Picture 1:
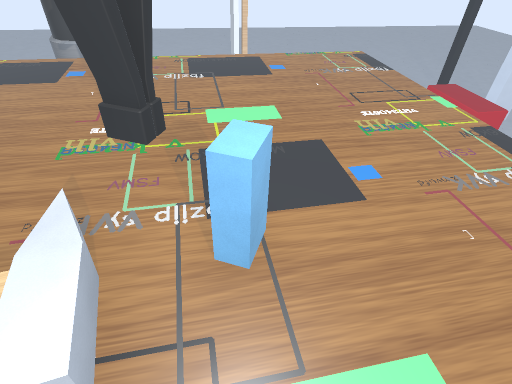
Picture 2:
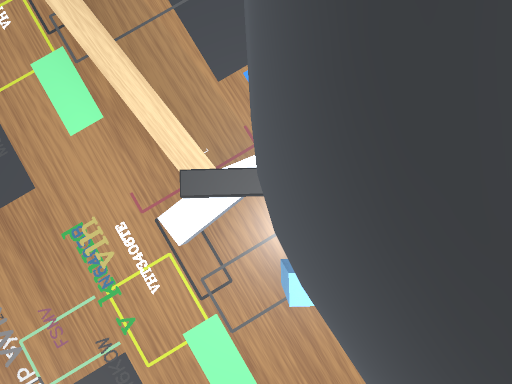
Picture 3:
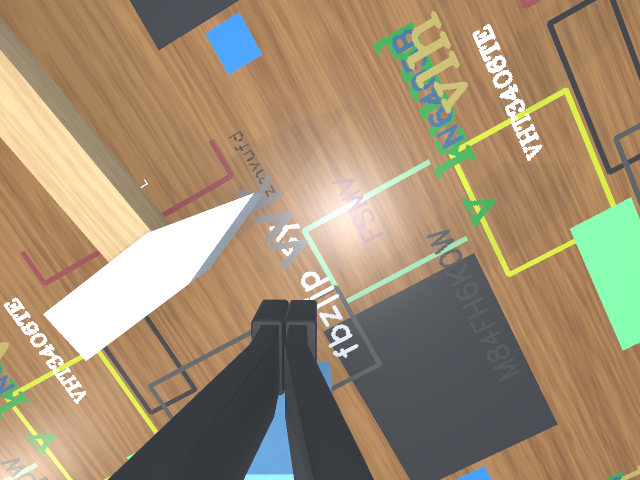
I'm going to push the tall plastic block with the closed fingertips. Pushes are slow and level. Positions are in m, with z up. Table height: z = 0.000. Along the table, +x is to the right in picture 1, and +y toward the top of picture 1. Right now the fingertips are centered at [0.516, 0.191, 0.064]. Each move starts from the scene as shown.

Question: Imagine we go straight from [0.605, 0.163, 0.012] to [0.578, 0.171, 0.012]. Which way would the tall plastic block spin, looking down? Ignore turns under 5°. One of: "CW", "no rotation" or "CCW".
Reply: no rotation

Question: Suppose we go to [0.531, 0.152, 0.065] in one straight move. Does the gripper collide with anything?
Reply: No.
